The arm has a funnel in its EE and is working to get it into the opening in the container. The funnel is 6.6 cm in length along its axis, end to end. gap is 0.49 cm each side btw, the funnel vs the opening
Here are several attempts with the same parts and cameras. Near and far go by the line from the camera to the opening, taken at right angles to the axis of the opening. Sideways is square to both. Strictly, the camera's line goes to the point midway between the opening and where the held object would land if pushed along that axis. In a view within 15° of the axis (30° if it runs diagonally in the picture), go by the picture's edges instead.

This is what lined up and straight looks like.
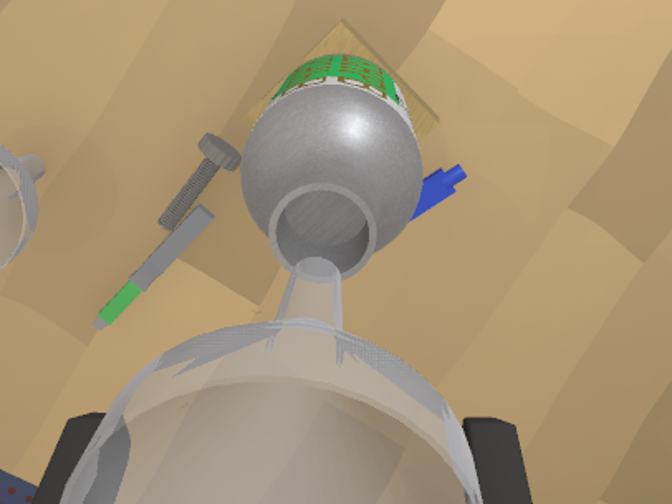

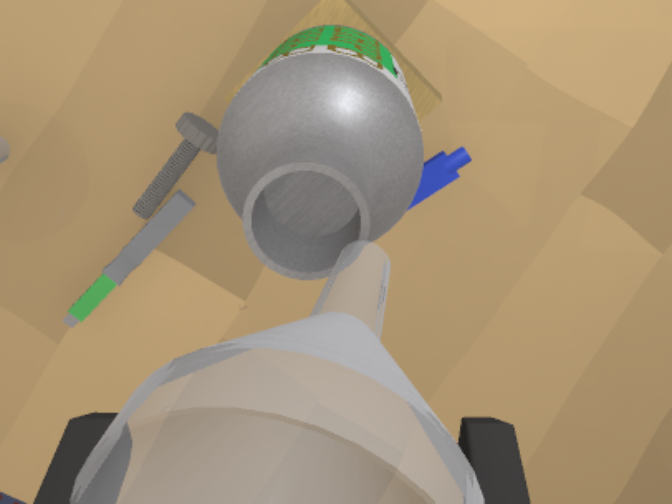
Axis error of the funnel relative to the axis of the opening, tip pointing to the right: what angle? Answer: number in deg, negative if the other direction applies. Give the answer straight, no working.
9.4
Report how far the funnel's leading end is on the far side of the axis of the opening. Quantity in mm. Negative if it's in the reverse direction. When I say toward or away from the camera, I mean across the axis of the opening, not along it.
6.6
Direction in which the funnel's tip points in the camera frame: [0.19, -0.33, 0.93]

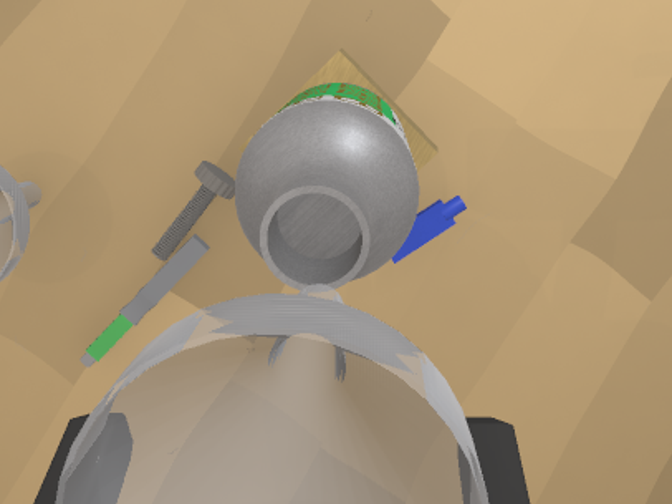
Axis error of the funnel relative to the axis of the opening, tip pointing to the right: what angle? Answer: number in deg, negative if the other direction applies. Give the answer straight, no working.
0.6
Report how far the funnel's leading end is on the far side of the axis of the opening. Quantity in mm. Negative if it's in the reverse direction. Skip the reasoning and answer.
8.1
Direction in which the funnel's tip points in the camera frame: [0.02, -0.09, 1.00]

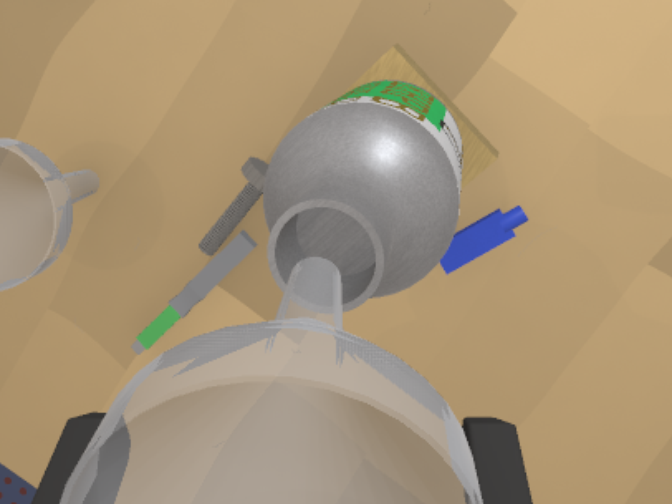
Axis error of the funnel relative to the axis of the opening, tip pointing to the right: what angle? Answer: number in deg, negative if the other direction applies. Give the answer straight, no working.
-10.9
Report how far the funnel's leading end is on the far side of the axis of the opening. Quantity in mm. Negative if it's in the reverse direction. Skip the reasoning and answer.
1.8
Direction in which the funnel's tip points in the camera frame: [0.02, -0.23, 0.97]

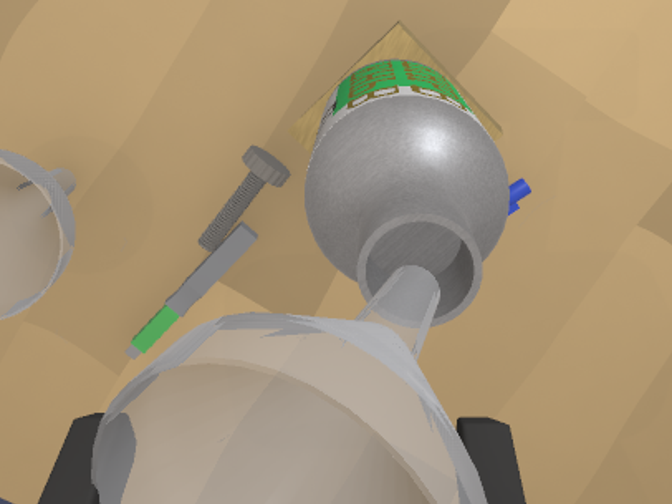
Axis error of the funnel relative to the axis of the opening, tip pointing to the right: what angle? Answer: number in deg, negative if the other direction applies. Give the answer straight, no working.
19.7
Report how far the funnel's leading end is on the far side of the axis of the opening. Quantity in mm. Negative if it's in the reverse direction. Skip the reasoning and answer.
1.4
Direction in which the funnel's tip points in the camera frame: [0.36, -0.21, 0.91]

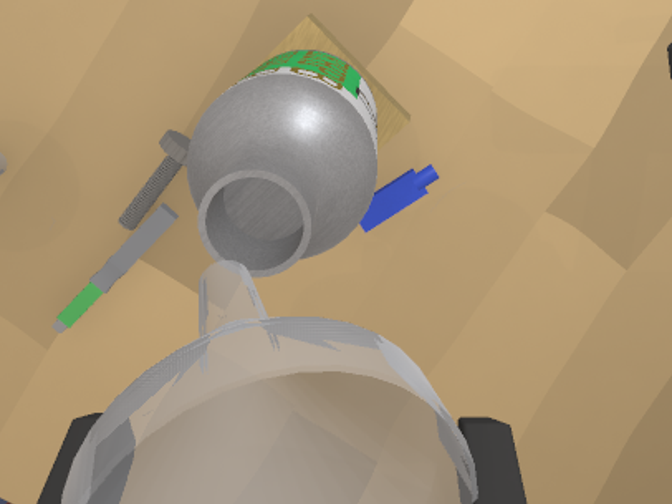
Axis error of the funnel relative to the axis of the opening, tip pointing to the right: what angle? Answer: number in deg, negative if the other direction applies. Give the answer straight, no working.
-17.9
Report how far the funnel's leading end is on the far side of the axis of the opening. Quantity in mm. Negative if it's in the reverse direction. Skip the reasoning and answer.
6.9
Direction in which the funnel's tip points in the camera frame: [-0.30, -0.22, 0.93]

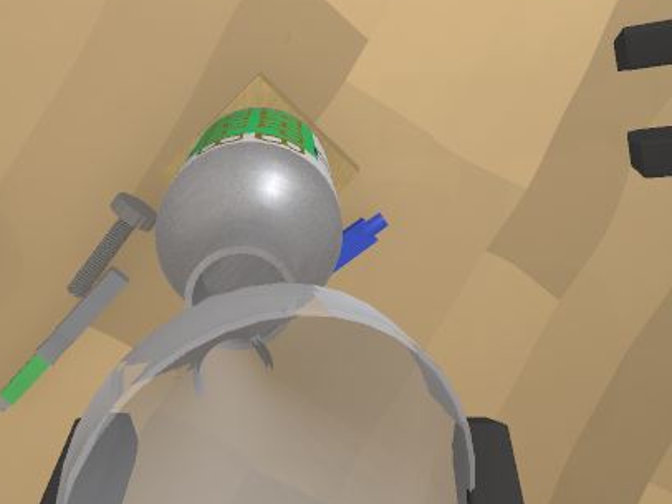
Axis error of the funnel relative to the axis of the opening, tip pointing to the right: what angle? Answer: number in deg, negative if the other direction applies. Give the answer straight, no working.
-11.5
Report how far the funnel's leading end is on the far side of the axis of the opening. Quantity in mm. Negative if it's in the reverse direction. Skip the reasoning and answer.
-4.0
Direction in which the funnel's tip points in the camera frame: [-0.33, -0.04, 0.94]

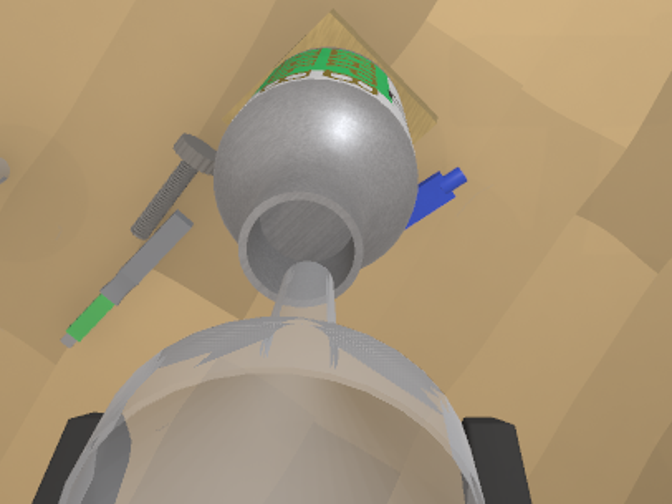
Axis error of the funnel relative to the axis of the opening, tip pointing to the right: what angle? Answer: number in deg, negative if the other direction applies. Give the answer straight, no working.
-1.3
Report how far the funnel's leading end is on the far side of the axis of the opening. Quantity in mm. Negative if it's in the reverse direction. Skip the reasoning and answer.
6.3
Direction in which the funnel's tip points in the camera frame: [-0.01, -0.21, 0.98]
